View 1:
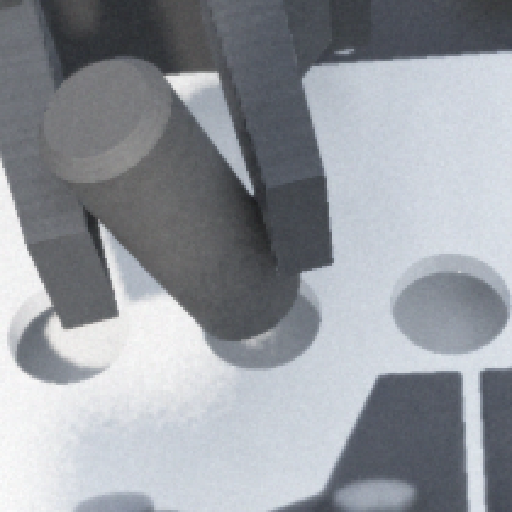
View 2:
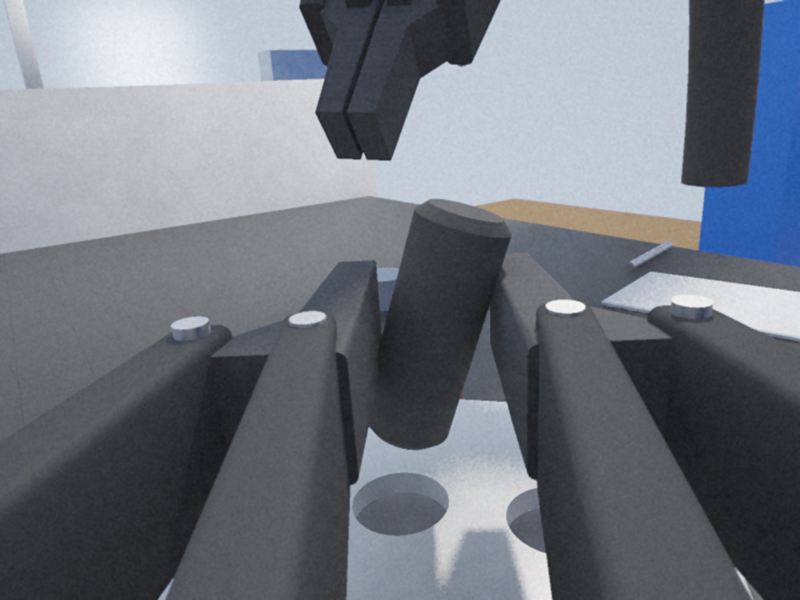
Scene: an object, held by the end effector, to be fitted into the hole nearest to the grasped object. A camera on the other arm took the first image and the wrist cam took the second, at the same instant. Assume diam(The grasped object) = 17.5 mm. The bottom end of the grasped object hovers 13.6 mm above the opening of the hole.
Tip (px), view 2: x=403, y=429
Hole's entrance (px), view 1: x=260, y=317
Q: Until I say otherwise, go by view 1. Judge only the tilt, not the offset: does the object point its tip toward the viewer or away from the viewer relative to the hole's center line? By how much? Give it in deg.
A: Away, 1°
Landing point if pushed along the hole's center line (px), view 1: x=259, y=342
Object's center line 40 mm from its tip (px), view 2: x=458, y=238
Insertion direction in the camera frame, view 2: [0.06, 0.95, 0.32]
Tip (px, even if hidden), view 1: x=250, y=293
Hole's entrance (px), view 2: x=400, y=501
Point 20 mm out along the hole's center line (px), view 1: x=246, y=241
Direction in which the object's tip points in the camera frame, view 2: [-0.24, 0.91, 0.33]
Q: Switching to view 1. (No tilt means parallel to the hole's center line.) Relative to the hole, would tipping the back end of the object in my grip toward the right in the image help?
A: Yes
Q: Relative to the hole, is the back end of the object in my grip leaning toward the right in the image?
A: No
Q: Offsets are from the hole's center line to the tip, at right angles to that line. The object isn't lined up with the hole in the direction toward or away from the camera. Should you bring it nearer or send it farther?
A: Farther
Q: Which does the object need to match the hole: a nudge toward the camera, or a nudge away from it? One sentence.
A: It needs a nudge away from the camera.
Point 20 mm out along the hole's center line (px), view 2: x=394, y=412
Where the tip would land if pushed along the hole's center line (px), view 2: x=407, y=487
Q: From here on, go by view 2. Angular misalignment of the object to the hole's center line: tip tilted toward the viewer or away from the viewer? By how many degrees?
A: Away, 2°
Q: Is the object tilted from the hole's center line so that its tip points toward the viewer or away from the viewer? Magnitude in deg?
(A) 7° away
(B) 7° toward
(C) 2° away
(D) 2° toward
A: C
